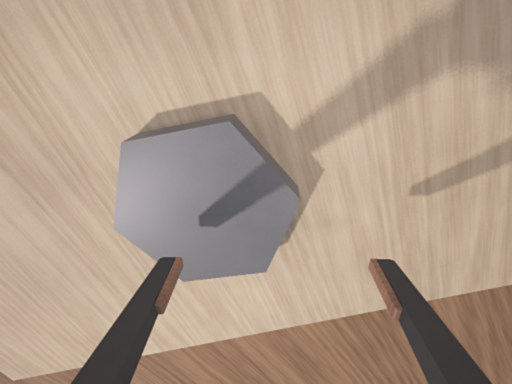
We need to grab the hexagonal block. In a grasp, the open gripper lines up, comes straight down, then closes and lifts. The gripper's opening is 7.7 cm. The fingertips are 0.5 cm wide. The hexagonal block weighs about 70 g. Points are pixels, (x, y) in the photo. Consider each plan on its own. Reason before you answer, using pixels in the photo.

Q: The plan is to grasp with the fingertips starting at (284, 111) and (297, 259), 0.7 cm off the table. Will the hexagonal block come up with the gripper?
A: Way in: clear.
The fingers overlap it by 0.8 cm from their tips.
They meet a corner or a slope.
That's too steep for friction to hold.
Answer: No

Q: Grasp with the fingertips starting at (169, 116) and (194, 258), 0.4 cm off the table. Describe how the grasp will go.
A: Way in: a finger hits the hexagonal block at (193, 272).
Answer: A finger hits the hexagonal block on the way in.
